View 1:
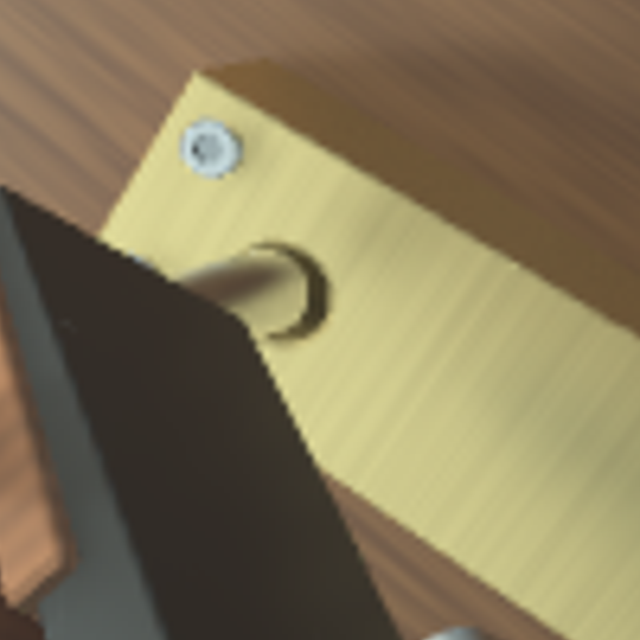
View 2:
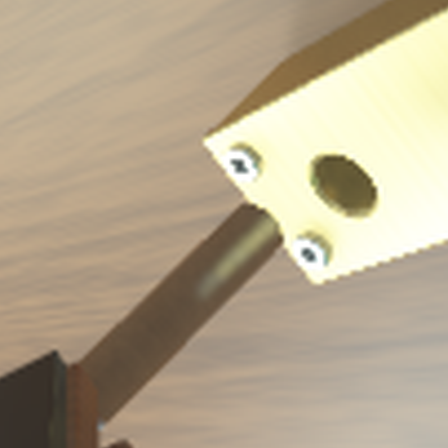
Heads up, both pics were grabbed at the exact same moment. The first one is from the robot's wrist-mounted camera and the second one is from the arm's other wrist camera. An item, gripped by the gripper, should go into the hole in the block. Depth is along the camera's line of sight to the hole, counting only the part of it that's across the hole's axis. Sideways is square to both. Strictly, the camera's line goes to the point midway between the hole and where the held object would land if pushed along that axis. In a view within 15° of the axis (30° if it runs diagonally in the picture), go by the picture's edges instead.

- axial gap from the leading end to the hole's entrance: 16.1 mm
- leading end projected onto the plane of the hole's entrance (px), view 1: (323, 264)
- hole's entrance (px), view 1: (278, 295)
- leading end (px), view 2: (262, 223)
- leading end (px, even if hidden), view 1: (268, 289)
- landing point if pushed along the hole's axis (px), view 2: (329, 152)
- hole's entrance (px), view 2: (342, 186)
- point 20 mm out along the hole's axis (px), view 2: (260, 276)
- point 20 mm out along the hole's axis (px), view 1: (205, 329)
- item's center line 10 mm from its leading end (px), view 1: (228, 302)

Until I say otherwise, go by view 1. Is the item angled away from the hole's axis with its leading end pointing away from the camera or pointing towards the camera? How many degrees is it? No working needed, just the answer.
0°

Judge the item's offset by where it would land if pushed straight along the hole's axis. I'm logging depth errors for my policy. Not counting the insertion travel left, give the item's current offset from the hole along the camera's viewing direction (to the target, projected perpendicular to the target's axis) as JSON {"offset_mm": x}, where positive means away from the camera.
{"offset_mm": -5.4}
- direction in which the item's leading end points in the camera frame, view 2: [0.65, -0.58, 0.49]

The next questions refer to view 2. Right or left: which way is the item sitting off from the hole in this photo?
left

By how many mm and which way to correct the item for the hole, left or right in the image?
4.3 mm right
